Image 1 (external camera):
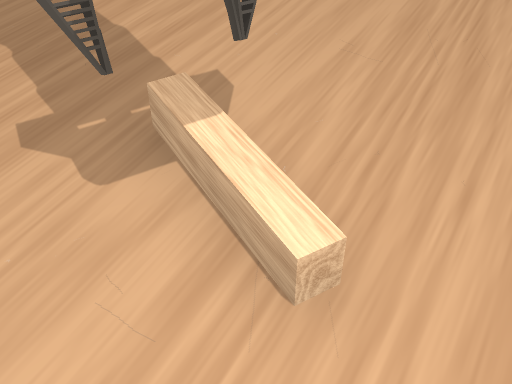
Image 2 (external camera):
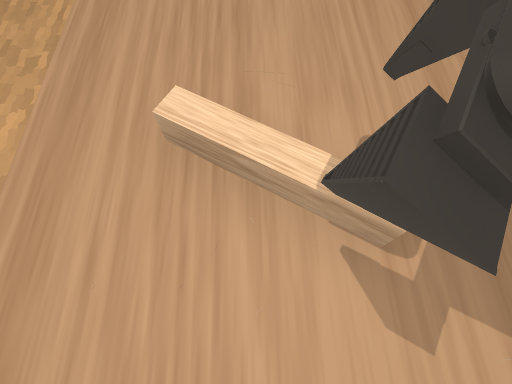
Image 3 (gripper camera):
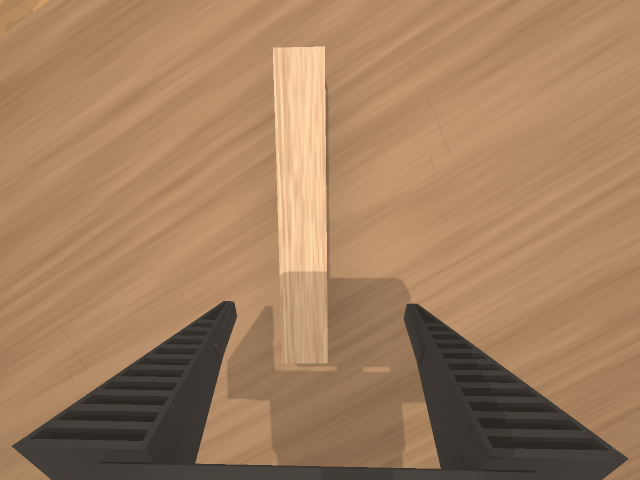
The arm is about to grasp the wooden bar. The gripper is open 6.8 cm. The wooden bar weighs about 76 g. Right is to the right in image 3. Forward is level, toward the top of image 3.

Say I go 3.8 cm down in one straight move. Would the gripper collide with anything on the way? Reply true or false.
false
